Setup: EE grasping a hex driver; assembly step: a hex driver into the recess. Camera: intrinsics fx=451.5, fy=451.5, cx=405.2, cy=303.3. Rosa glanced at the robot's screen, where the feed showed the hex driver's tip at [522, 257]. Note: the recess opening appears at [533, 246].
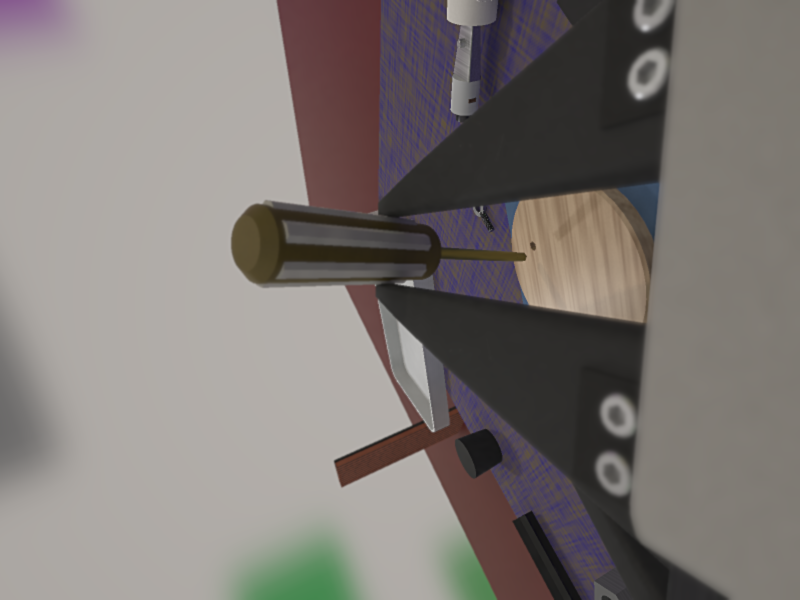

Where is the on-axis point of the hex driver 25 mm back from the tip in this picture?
[496, 255]
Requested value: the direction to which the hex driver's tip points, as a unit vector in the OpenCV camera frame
[0.66, -0.06, 0.75]
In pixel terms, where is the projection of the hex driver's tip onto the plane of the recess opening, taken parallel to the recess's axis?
[540, 250]
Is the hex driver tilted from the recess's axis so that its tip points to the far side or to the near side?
far side
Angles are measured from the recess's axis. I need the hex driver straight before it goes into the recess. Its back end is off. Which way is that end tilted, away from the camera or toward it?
Toward the camera.
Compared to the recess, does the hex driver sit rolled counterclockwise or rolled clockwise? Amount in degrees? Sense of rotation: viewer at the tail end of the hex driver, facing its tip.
Unclear from this view: probably between 35° clockwise and 9° counterclockwise. I'd look again from closer, or from another side.
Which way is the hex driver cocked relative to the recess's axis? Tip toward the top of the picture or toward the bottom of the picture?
down
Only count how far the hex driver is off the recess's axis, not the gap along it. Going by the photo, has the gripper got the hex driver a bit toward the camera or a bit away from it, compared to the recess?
A bit toward the camera, 5 mm.
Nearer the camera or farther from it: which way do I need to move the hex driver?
Farther from it.
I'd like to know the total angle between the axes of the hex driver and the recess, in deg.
34
